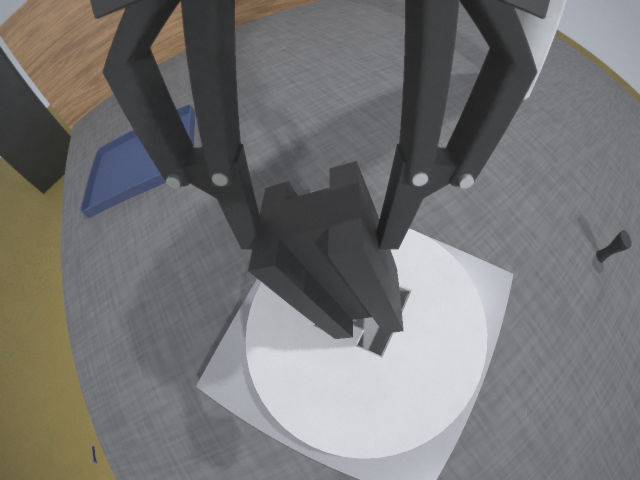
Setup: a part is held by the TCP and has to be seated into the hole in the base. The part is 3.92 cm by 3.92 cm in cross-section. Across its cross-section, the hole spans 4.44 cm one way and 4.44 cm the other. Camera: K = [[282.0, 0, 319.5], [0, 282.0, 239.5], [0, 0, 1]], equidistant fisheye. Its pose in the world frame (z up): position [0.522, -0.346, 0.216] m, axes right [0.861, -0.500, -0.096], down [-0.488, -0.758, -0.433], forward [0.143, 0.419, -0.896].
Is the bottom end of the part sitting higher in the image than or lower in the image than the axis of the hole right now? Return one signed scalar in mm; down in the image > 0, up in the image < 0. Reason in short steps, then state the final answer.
Tip at x=367, y=303, hole at x=363, y=308
Gap along the axis ≈ 10.4 mm
Pushed straight in, it lands at x=366, y=307
Its miss has a component of 0.8 px up in the image
Scale that way ≈ 1.58 px/mm
Offset = 0.8 / 1.58 = 0.5 mm
So: -0.5

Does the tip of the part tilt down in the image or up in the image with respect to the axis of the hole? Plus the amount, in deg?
Down, 10 deg

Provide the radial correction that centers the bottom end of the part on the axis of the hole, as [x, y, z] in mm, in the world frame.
[-1.7, 0.4, 0.0]

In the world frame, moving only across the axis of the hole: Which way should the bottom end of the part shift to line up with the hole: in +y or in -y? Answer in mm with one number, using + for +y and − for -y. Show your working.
Move right ≈ -1.6 mm, along [0.86, -0.50, 0.00]
Move down in the image ≈ 0.5 mm, along [-0.50, -0.86, 0.00]
y: -1.6 × -0.5 + 0.5 × -0.86 = 0.4 mm
So: +0.4

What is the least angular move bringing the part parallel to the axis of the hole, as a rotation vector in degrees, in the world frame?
[17, 10, 0]

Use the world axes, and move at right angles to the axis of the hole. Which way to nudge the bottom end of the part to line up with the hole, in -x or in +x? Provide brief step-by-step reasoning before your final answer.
Move right ≈ -1.6 mm, along [0.86, -0.50, 0.00]
Move down in the image ≈ 0.5 mm, along [-0.50, -0.86, 0.00]
x: -1.6 × 0.86 + 0.5 × -0.5 = -1.6 mm
So: -x

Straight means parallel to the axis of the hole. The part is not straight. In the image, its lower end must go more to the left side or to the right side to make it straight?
left

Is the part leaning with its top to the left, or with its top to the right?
Top to the left

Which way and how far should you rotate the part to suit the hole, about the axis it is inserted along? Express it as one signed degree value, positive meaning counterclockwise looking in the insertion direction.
-28°

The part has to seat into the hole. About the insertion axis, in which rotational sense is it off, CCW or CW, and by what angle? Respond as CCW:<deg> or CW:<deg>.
CCW:28
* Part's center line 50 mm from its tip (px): x=338, y=261
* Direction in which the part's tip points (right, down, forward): [0.39, 0.55, 0.74]
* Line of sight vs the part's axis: 26 deg
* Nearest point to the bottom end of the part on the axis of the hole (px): x=364, y=304
